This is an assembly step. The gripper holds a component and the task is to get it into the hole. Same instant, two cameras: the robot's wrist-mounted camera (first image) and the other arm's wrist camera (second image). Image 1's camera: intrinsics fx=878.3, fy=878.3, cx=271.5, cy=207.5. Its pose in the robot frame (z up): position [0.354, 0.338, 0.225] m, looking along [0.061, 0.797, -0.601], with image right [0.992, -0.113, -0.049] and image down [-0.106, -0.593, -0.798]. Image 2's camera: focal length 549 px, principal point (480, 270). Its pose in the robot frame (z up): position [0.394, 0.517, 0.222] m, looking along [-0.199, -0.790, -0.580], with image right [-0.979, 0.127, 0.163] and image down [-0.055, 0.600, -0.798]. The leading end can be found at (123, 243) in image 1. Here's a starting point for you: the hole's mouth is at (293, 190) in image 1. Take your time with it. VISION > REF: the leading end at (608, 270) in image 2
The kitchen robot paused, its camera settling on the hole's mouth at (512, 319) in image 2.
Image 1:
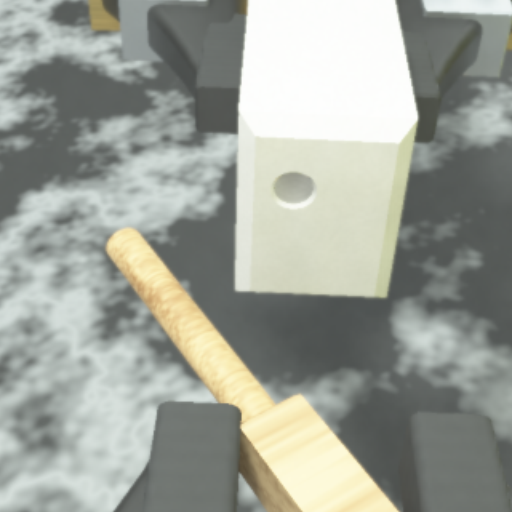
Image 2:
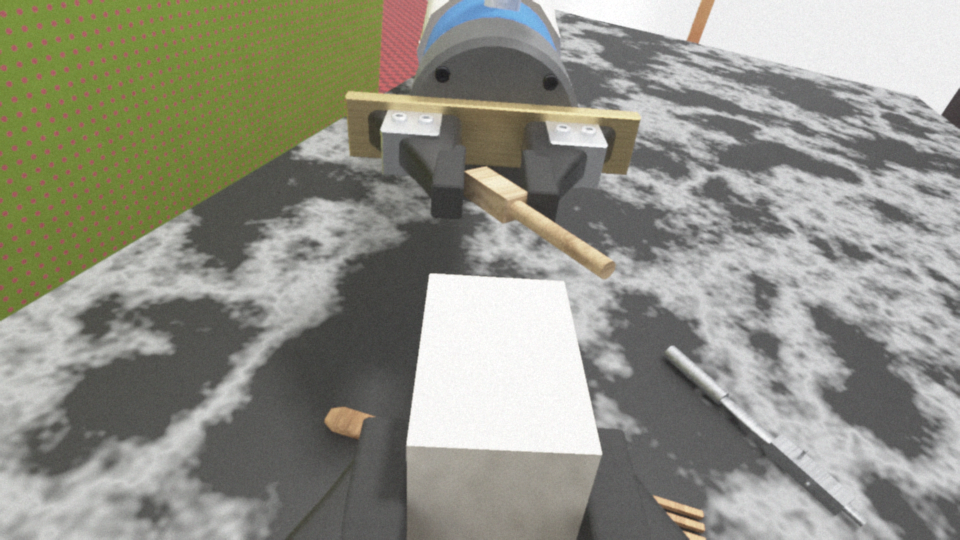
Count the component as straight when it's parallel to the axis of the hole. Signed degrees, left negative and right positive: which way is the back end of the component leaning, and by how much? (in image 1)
+35°
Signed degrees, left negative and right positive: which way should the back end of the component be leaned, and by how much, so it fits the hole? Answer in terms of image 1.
-35°
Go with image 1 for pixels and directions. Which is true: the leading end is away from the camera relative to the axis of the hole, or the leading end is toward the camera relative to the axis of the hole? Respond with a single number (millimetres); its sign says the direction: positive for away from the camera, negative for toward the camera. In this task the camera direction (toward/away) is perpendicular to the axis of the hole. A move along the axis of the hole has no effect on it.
-0.8
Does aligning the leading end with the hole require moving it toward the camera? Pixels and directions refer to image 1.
No
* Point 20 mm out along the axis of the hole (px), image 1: (293, 289)
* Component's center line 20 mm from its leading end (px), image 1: (203, 346)
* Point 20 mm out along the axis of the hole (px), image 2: (508, 264)
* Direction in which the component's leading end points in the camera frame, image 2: [0.57, 0.48, -0.67]
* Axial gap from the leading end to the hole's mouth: 15.8 mm
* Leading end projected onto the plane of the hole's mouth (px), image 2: (623, 315)
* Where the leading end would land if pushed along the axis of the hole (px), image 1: (140, 168)
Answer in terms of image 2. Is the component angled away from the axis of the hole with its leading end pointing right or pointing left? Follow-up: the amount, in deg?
Right, 33°
